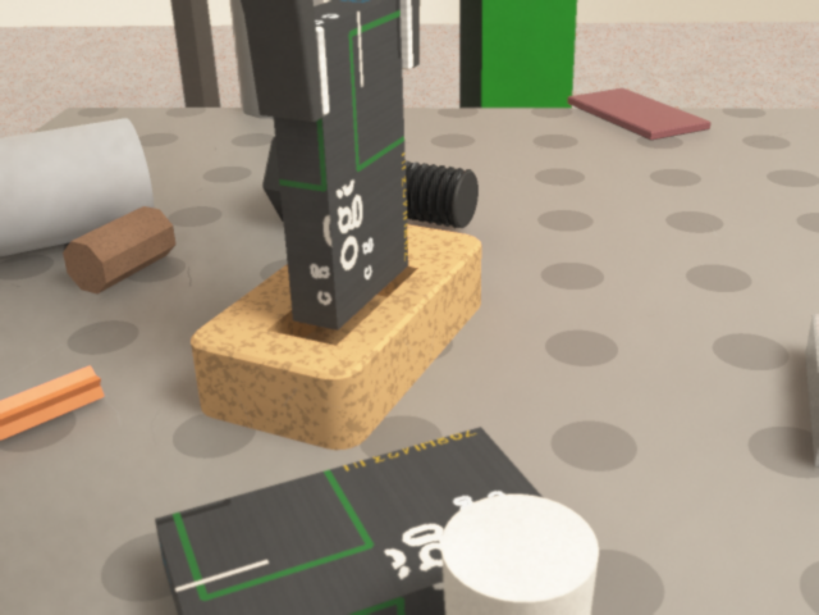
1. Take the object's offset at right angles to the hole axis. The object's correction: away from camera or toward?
Away from the camera.

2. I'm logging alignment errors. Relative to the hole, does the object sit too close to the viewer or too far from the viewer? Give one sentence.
It sits too close to the viewer.

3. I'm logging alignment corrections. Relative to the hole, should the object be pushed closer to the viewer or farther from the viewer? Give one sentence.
It should be pushed farther from the viewer.

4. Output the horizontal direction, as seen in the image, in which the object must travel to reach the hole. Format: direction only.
left

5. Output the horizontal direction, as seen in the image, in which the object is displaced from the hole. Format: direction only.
right
